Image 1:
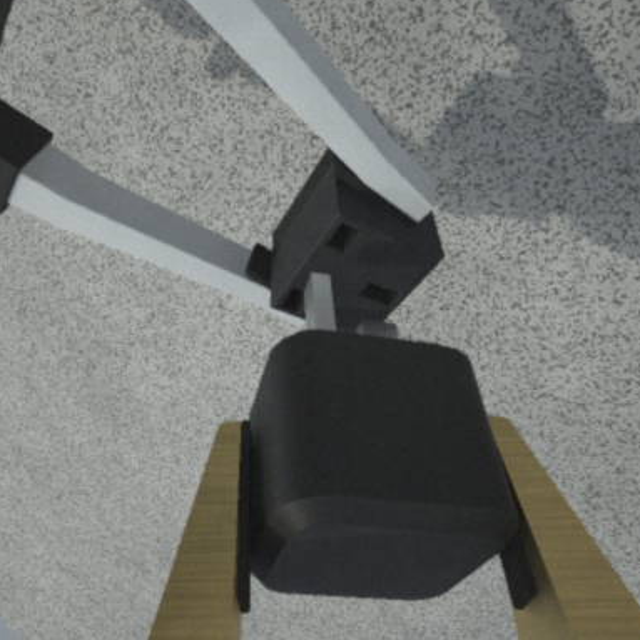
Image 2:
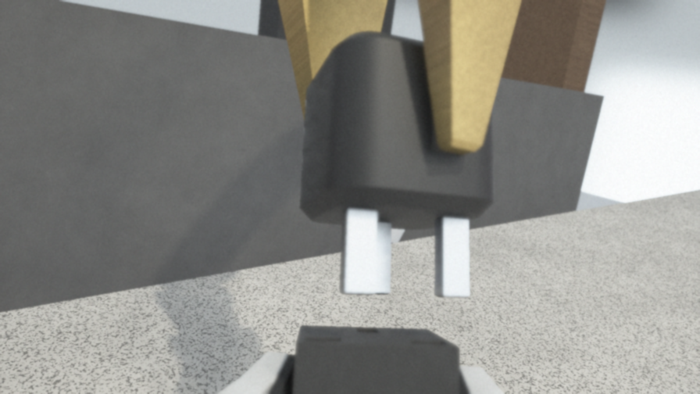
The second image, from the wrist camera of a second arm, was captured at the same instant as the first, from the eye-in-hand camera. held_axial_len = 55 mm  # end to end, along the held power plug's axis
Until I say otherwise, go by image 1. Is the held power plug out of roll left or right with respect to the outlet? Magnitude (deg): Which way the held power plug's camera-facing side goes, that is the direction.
15° left
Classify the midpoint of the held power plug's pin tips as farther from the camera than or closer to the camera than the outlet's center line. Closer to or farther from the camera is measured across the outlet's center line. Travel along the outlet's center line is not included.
farther
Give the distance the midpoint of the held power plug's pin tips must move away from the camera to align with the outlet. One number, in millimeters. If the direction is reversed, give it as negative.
-2
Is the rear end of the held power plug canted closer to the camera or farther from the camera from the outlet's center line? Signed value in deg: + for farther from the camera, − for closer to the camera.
1
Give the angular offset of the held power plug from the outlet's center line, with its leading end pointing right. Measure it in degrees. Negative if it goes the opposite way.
-2
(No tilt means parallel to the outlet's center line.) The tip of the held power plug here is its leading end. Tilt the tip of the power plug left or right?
Right
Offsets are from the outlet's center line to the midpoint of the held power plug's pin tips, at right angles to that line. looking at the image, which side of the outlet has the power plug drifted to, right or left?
left
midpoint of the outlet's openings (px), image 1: [353, 285]
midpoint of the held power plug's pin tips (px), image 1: [344, 321]
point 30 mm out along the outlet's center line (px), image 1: [364, 389]
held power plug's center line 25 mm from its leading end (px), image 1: [356, 415]
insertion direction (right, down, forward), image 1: [0.03, -0.72, 0.69]
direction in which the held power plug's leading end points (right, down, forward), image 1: [0.00, -0.74, 0.68]
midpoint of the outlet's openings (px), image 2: [370, 334]
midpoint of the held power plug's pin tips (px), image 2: [388, 295]
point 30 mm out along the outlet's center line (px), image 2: [374, 204]
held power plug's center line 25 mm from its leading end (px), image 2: [390, 188]
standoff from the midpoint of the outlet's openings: 9 mm
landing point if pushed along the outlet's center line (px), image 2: [387, 335]
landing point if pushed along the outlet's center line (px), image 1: [342, 293]
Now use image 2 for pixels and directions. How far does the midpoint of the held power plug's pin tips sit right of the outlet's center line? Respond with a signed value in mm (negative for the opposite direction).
4
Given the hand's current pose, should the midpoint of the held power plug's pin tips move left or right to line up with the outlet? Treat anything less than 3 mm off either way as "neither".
left
